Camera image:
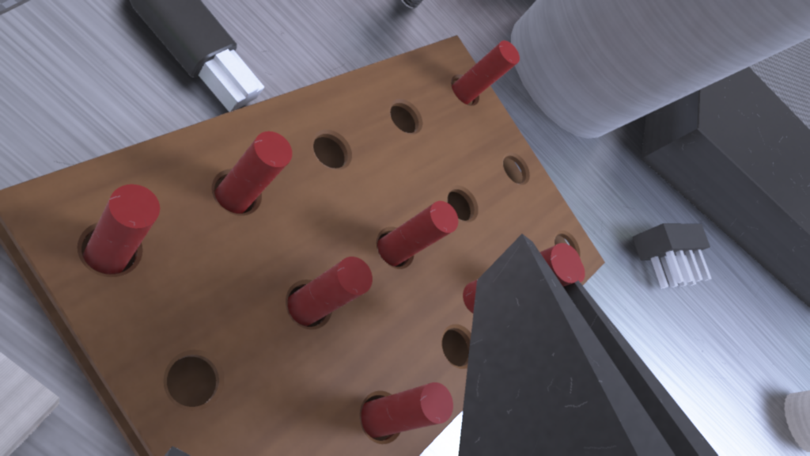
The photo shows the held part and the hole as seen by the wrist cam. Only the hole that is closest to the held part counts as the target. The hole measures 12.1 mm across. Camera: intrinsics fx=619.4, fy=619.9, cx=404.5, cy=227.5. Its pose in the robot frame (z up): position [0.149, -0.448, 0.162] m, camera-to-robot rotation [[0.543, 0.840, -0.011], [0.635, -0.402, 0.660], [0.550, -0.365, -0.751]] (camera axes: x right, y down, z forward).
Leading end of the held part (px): (477, 298)
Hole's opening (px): (459, 346)
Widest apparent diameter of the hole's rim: 40 px
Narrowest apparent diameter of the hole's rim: 29 px
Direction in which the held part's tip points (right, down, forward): [-0.49, 0.32, 0.81]
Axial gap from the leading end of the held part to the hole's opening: 20.9 mm
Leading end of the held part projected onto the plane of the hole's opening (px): (433, 317)
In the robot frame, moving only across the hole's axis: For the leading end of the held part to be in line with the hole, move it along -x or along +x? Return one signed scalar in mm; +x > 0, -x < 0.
12.0
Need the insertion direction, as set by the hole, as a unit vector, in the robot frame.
[0.00, 0.00, -1.00]
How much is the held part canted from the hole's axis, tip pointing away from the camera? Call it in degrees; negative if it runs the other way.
5
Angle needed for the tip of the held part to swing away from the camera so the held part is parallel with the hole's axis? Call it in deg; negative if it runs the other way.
-5
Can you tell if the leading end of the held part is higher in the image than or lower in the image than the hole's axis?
Higher
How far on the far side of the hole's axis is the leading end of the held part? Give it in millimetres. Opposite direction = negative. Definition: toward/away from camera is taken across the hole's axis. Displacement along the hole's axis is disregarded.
-5.3
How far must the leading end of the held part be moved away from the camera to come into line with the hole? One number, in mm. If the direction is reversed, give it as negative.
5.3
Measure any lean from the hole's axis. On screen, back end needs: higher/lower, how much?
Higher, 2°
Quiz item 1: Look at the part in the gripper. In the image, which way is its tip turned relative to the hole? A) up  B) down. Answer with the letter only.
A
